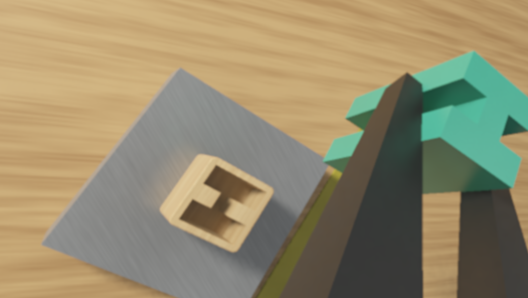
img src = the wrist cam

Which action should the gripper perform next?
Swing the held H-shaped peg's tail end 8° toward the bottom of the picture, pivoting on its tip. Move the held H-shaped peg 33.9 mm toward the bottom of the picture and 19.2 mm nearer to the camera. Then guide it straight in.

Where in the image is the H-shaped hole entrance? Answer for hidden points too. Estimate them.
x=225, y=205

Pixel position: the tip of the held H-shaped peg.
x=369, y=147

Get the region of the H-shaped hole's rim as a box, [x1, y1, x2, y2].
[182, 164, 263, 245]

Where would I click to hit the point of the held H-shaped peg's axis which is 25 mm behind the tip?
x=409, y=138

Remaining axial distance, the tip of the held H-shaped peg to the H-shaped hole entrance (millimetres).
Unclear from nearly end-on: about 71 to 95 mm. A look from the side would help.

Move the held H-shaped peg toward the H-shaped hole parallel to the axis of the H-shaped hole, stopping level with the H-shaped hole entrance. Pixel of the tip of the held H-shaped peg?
x=290, y=142
